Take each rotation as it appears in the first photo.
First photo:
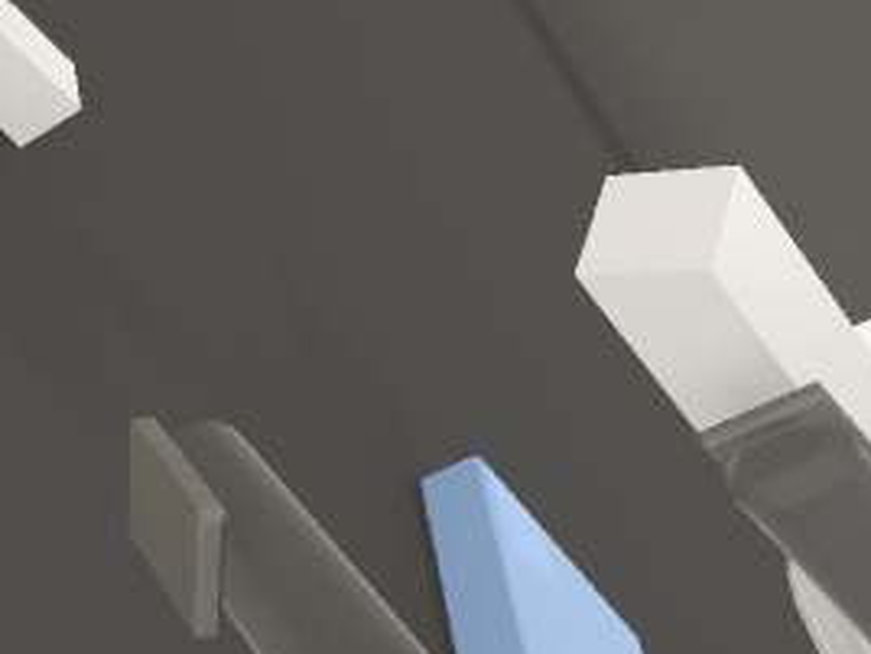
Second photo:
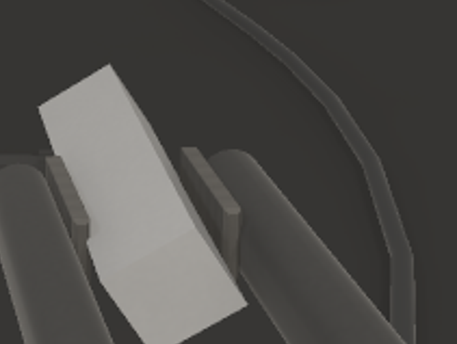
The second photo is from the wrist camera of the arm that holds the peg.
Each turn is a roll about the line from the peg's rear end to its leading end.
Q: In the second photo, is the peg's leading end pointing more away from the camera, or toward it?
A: Away
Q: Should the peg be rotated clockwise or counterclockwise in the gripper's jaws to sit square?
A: Counterclockwise
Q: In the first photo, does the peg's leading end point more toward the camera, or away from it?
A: Toward
